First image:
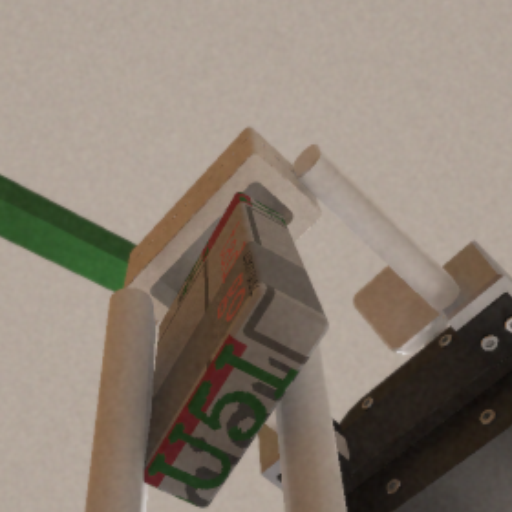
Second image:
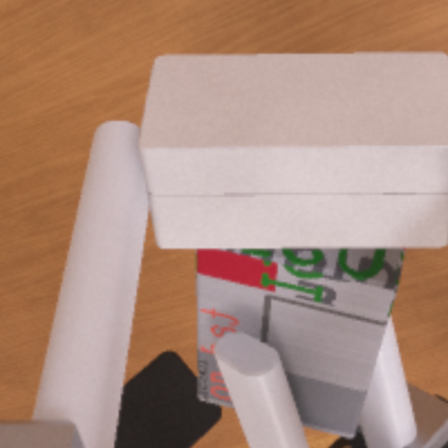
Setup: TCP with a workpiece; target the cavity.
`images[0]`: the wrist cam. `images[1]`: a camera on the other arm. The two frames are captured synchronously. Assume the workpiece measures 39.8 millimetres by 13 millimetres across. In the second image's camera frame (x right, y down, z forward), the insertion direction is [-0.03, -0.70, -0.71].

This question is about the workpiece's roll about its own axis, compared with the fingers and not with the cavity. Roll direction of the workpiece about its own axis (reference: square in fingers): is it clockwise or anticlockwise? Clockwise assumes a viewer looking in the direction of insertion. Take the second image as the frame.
clockwise

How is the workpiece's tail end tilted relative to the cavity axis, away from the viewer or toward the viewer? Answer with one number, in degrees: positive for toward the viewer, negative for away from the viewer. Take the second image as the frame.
-4.4

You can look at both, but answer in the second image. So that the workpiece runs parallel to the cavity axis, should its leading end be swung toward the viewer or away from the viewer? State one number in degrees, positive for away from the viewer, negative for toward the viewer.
4.4

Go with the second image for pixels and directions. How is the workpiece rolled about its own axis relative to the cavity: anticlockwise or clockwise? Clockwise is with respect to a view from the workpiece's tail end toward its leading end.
anticlockwise

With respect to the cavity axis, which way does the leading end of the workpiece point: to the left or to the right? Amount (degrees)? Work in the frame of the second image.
5.0 degrees right

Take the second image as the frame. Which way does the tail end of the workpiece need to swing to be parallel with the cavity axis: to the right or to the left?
right
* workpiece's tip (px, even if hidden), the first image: (219, 273)
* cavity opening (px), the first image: (219, 254)
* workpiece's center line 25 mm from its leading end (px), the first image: (222, 311)
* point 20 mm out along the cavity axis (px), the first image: (221, 290)
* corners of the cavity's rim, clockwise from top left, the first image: (255, 178), (296, 216), (187, 323), (146, 291)
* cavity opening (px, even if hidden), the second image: (301, 198)
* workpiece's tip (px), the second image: (302, 238)
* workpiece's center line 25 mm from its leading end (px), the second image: (292, 308)
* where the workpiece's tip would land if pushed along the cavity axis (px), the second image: (302, 197)
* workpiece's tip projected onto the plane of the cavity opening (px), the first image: (218, 254)
